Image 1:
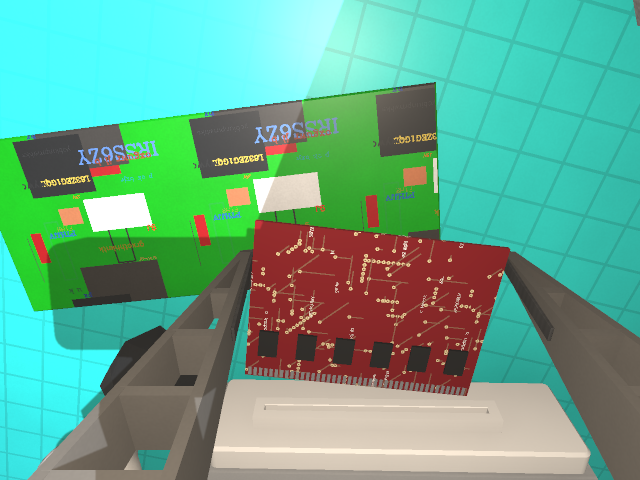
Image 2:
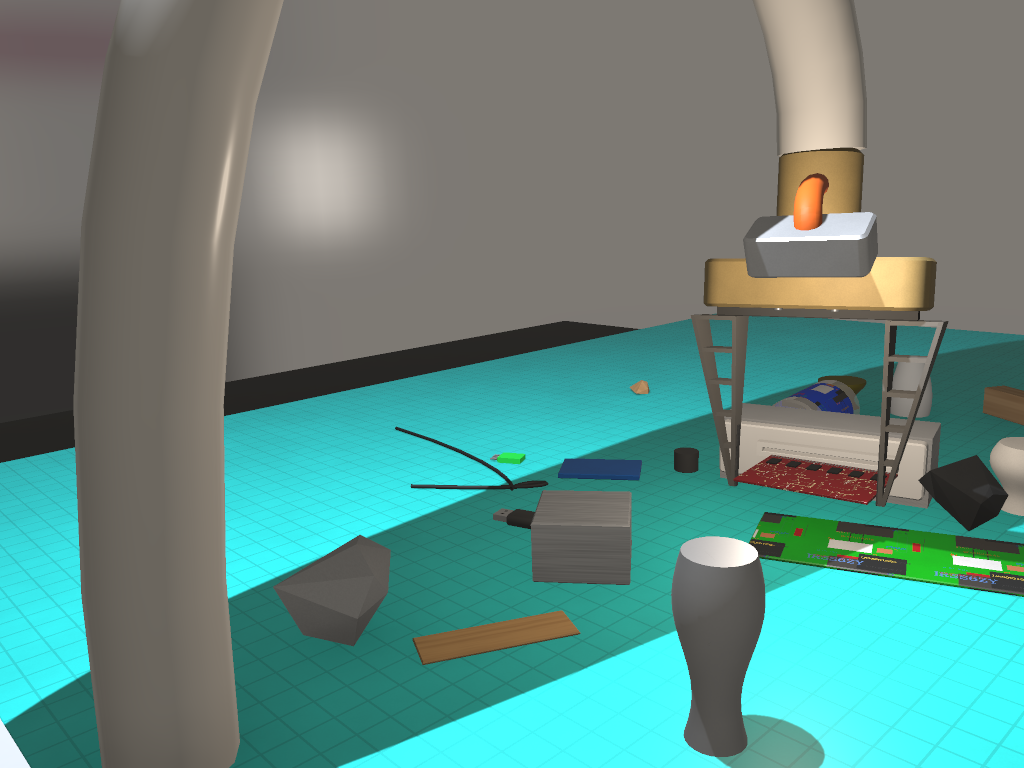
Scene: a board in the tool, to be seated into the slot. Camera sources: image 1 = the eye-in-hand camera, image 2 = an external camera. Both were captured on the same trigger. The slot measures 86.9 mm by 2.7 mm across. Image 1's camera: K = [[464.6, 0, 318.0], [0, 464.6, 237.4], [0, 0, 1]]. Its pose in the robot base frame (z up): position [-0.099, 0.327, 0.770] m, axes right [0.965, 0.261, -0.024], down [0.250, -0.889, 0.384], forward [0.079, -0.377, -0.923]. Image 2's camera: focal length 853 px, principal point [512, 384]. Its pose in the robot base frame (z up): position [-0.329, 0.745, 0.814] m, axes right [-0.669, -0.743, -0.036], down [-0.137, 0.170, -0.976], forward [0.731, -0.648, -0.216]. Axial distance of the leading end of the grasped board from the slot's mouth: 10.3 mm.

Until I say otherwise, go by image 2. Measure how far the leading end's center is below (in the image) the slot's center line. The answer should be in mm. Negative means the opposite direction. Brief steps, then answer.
Leading end at [832, 464], slot at [824, 457]
Gap along the axis ≈ 10.3 mm
Pushed straight in, it lands at [835, 460]
Its miss has a component of 1.7 px toward the bottom of the picture
Scale that way ≈ 1.37 px/mm
Offset = 1.7 / 1.37 = 1.2 mm
So: 1.2

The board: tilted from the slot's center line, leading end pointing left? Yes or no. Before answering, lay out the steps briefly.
Leading end at [832, 464]
50 mm back along its center line: [804, 485]
If it were straight, that would be at [813, 486]
The difference has a component of 9.6 px left
At about 1.63 px/mm, that's 9.6 / 1.63 = 5.9 mm
Its tail end leans asin(5.9 / 50) = 7° that way, so its leading end points right
So: No

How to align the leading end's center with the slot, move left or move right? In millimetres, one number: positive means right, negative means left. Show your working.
Leading end at [832, 464], slot at [824, 457]
Gap along the axis ≈ 10.3 mm
Pushed straight in, it lands at [835, 460]
Its miss has a component of 11.7 px right
Scale that way ≈ 1.51 px/mm
Offset = 11.7 / 1.51 = 7.7 mm
So: -7.7

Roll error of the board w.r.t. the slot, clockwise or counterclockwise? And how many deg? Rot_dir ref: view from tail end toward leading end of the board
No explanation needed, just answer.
1° counterclockwise

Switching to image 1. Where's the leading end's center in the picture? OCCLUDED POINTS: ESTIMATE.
[356, 384]

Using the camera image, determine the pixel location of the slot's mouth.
[375, 408]

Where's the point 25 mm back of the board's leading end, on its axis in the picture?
[366, 329]

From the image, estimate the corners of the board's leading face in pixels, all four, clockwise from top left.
[250, 372], [460, 393], [461, 396], [250, 375]

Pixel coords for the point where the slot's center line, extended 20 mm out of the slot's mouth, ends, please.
[378, 366]

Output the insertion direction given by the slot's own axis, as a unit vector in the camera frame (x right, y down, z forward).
[0.00, 0.92, 0.38]

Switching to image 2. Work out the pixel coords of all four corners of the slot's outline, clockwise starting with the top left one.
[763, 447], [889, 463], [889, 467], [763, 451]

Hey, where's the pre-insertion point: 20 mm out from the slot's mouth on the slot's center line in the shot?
[817, 465]

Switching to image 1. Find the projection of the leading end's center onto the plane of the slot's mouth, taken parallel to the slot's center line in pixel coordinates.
[355, 405]

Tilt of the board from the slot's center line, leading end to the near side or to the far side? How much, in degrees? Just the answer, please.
1° to the near side

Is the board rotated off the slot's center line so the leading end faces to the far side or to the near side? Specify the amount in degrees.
1° to the near side

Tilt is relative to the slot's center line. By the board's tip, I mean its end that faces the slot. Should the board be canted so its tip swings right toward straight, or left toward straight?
Right

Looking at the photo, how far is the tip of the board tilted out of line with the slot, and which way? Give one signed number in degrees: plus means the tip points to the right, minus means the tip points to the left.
-7°
